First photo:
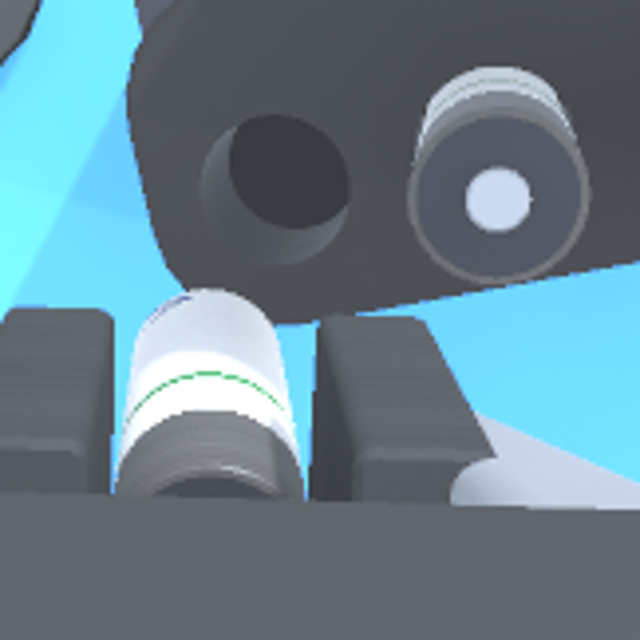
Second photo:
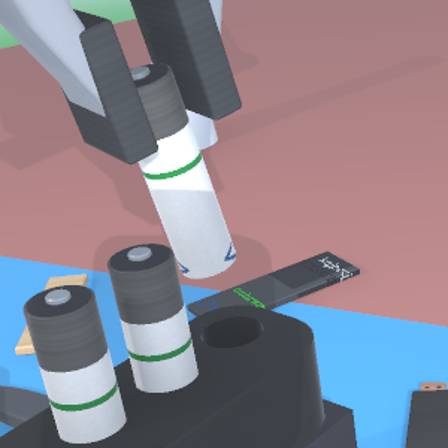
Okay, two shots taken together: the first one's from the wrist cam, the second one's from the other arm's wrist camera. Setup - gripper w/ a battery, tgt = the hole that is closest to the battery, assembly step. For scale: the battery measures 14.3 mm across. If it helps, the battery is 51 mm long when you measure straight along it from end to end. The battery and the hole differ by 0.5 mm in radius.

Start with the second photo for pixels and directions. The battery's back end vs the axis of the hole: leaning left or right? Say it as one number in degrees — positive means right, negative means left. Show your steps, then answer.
Tip at [209, 263]
50 mm back along its center line: [139, 76]
If it were straight, that would be at [172, 64]
The difference has a component of 33.8 px left
At about 4.54 px/mm, that's 33.8 / 4.54 = 7.4 mm
Its back end leans asin(7.4 / 50) = 9° that way, so its tip points right
=> -9
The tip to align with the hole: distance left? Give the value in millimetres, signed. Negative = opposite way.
-2.5
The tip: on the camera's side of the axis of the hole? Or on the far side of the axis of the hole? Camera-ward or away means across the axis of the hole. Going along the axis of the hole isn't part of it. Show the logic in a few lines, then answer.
Tip at [209, 263], hole at [232, 332]
Gap along the axis ≈ 12.0 mm
Pushed straight in, it lands at [217, 305]
Its miss has a component of 28.4 px away from the camera
Scale that way ≈ 1.88 px/mm
Offset = 28.4 / 1.88 = 15.1 mm
=> Far side
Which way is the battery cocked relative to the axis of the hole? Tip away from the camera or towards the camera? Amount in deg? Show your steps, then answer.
If it were straight, the battery would be seen about 65° from end-on
It's seen about 62° from end-on
Its back end leans 65 - 62 = 3° towards the camera, so its tip points away from the camera
=> Away, 3°
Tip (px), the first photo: [206, 360]
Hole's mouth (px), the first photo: [274, 191]
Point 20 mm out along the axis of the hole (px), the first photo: [247, 228]
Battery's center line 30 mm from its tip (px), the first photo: [208, 465]
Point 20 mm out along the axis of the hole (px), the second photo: [218, 258]
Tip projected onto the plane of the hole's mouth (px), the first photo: [225, 329]
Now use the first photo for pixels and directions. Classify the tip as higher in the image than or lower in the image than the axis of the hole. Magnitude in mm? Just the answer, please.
Lower, 14.5 mm
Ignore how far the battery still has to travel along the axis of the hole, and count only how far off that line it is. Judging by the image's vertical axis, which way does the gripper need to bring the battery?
Up
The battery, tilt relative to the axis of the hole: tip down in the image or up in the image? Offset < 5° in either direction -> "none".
none
